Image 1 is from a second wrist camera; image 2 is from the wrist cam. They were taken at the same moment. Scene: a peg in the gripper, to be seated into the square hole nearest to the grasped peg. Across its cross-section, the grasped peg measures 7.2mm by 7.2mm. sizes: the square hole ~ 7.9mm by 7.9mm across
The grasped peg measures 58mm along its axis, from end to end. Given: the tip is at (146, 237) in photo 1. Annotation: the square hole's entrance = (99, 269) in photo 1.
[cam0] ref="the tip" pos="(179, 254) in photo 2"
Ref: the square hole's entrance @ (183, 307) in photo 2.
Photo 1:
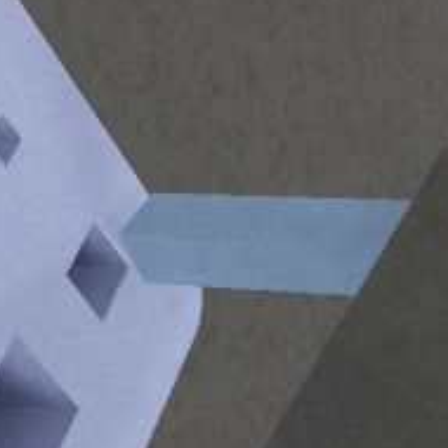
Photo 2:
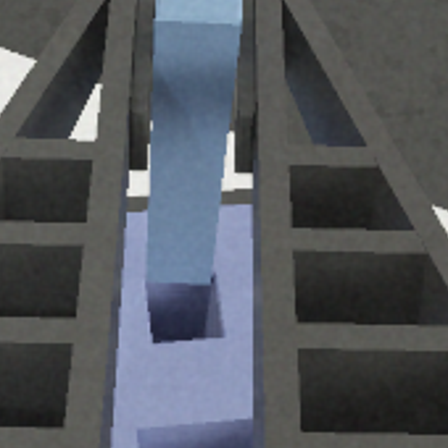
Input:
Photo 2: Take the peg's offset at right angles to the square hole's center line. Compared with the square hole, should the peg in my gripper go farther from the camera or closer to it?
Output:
It should go closer to the camera.
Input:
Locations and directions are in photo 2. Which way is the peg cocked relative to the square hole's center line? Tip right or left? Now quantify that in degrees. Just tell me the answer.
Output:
Right, 1°
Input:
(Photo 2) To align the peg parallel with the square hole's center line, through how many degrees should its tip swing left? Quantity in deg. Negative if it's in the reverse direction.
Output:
1
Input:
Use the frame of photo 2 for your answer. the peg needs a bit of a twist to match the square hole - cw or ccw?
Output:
ccw
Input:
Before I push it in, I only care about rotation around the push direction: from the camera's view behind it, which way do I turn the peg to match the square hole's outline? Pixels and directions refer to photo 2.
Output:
Counterclockwise
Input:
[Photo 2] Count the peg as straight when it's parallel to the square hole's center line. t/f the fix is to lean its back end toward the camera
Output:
false
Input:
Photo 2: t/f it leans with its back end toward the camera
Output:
true
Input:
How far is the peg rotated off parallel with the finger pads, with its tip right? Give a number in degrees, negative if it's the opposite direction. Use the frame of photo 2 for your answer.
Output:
-1
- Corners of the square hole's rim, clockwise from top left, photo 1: (96, 219), (129, 265), (102, 320), (68, 274)
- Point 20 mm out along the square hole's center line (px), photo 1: (258, 267)
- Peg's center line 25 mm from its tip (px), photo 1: (332, 246)
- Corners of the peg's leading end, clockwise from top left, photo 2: (148, 223), (212, 226), (210, 285), (145, 283)
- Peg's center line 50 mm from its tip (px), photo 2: (196, 31)
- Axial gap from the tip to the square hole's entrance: 4.3 mm
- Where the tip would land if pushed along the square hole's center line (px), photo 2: (176, 273)
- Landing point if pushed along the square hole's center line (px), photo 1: (113, 238)
